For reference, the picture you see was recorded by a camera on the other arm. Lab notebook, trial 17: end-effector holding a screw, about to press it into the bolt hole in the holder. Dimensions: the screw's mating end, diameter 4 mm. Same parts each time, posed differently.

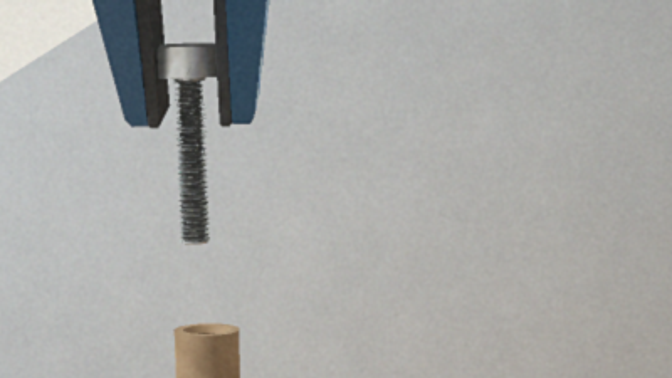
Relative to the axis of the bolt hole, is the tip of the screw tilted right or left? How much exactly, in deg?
0°
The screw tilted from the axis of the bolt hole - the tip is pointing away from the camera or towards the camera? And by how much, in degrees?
away, 4°
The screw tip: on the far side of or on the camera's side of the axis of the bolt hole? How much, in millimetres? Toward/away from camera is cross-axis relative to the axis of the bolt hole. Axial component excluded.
0.0 mm
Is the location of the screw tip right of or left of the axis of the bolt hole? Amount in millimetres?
left, 1.2 mm

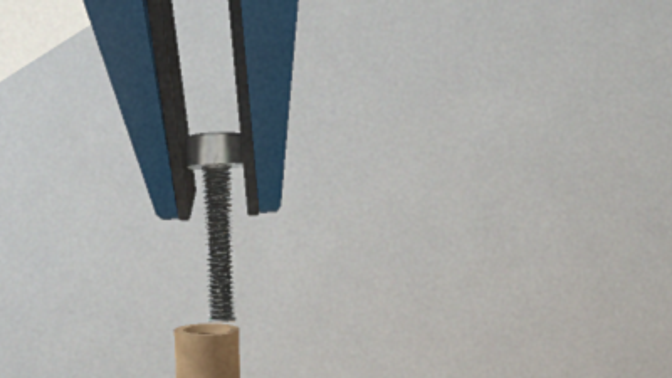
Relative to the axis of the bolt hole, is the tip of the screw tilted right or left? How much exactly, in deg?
right, 1°
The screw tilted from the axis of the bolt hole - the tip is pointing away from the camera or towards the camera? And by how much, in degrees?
towards, 6°
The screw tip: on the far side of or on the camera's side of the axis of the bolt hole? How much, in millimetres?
camera's side, 2.0 mm
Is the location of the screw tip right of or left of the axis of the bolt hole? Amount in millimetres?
right, 2.1 mm

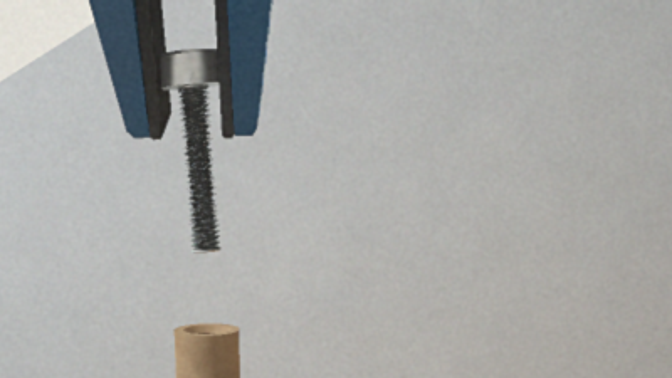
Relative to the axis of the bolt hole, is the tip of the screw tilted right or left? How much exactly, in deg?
right, 3°
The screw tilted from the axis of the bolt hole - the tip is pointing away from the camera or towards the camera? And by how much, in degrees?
towards, 1°
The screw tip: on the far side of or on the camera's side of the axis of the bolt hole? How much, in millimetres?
camera's side, 2.2 mm
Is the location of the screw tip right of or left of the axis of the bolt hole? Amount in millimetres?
right, 0.2 mm

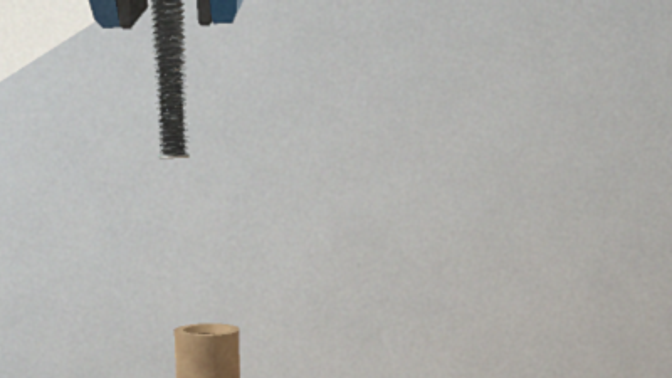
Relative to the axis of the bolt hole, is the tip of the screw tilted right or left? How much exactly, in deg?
0°
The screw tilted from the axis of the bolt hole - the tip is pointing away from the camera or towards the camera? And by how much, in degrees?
away, 2°
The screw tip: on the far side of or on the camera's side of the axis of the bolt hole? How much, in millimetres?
camera's side, 7.0 mm
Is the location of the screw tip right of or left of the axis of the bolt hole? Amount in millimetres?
left, 3.5 mm

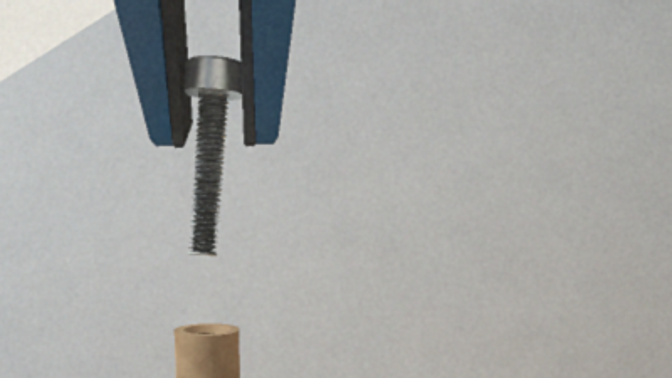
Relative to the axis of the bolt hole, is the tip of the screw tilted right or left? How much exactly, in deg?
left, 6°
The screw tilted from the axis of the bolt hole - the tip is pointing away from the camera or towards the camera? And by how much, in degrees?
towards, 7°
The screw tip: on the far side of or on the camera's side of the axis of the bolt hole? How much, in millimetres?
camera's side, 1.6 mm
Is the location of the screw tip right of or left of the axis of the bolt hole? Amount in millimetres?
left, 0.3 mm

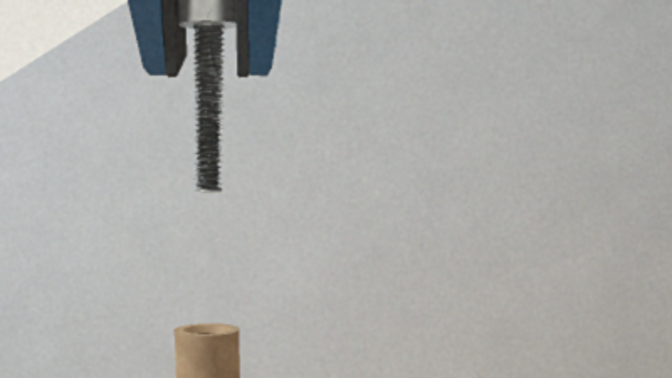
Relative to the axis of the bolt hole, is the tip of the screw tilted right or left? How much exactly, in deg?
left, 2°
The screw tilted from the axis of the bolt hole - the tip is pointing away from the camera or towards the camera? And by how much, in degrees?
0°
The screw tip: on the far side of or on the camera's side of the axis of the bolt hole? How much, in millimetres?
far side, 2.4 mm
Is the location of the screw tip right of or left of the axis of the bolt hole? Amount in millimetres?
right, 0.6 mm

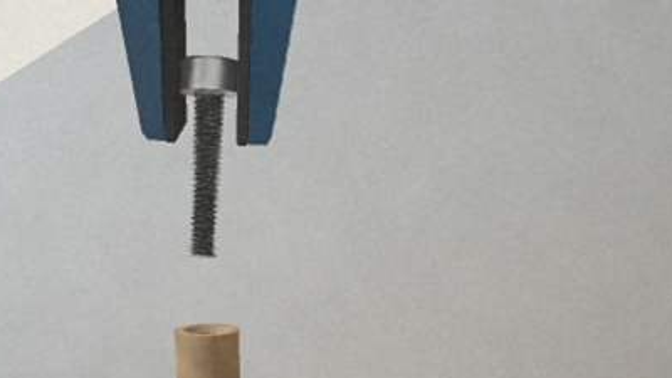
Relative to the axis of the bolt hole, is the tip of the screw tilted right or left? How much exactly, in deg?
left, 4°
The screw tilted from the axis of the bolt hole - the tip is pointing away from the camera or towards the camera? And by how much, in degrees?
towards, 5°
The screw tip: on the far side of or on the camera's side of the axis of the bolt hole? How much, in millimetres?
camera's side, 2.5 mm
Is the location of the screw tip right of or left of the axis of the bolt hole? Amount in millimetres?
left, 0.3 mm

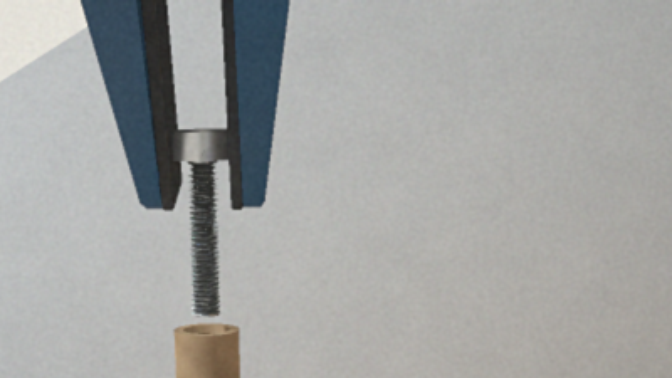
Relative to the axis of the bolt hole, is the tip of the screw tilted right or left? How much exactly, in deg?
0°
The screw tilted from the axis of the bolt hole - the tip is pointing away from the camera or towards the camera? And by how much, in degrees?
0°
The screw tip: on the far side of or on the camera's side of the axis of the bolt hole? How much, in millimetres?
0.0 mm
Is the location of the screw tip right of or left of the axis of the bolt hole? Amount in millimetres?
0.0 mm
